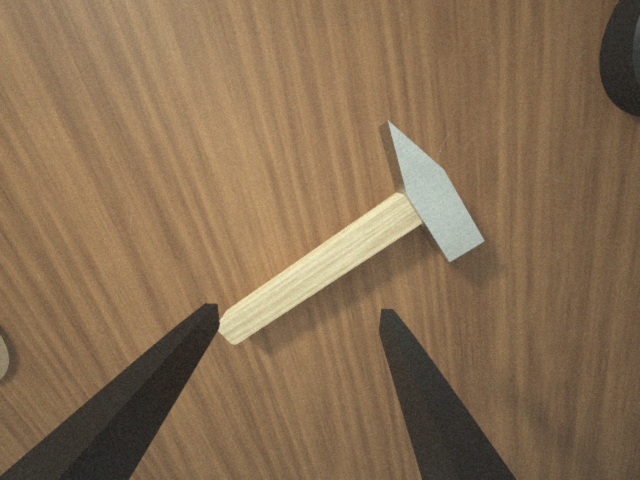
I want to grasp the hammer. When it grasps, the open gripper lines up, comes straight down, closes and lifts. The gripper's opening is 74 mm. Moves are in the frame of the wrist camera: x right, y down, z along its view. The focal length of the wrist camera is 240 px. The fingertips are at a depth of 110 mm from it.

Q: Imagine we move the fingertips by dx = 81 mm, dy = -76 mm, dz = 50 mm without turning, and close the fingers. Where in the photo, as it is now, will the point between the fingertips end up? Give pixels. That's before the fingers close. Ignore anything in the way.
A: (426, 179)

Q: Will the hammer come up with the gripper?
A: Yes
